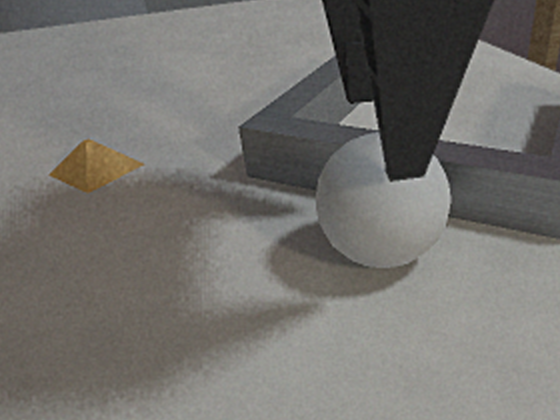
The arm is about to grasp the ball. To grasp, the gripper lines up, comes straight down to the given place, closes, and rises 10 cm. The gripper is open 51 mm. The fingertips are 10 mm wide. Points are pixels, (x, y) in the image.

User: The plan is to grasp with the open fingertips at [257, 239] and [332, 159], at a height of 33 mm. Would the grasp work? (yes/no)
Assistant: no
